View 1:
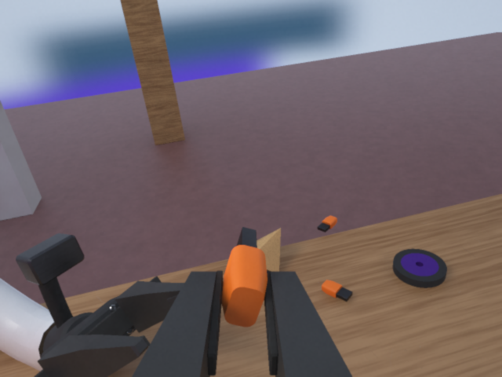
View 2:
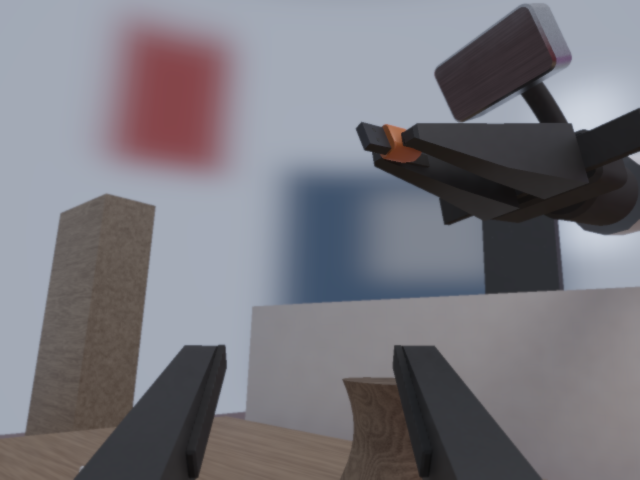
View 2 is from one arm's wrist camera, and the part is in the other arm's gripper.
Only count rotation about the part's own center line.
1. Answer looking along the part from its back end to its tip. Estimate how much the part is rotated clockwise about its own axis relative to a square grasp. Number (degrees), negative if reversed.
15

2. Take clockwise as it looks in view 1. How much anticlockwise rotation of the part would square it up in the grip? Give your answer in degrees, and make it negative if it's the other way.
15

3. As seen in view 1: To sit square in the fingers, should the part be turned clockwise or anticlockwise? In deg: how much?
anticlockwise, 15°

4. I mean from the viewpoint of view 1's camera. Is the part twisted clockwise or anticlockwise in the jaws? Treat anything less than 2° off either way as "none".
clockwise
